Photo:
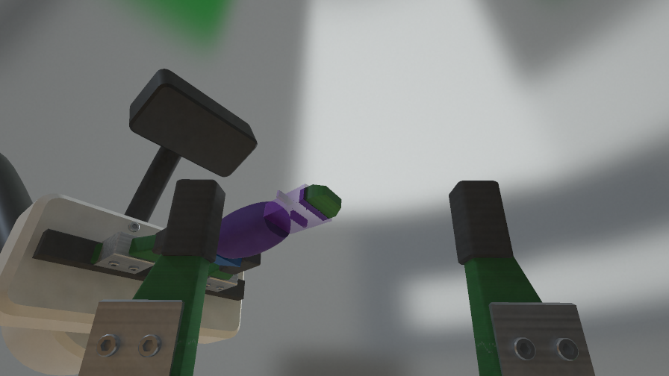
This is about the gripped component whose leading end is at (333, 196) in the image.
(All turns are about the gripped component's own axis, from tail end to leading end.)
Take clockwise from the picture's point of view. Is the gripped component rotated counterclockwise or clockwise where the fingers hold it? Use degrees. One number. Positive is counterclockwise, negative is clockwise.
-7

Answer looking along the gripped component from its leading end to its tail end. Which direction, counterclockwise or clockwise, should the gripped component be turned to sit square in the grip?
Counterclockwise
